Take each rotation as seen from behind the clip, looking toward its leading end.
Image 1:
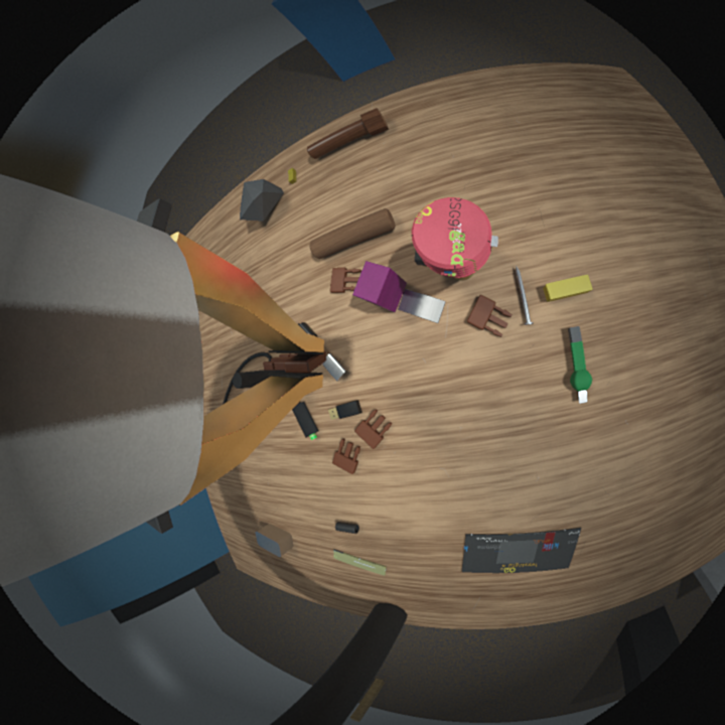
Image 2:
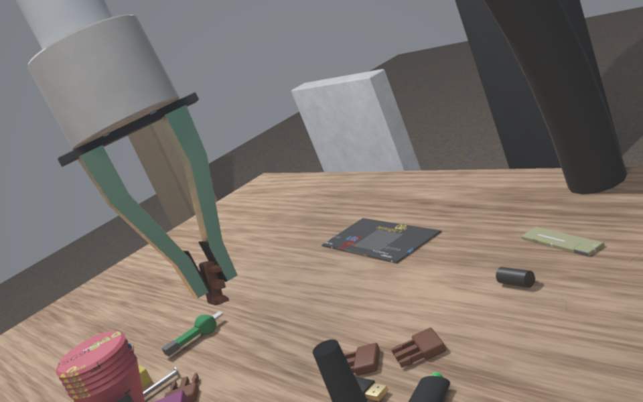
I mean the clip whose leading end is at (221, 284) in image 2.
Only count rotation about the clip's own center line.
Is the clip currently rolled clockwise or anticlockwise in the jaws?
anticlockwise
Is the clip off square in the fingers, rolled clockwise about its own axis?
no
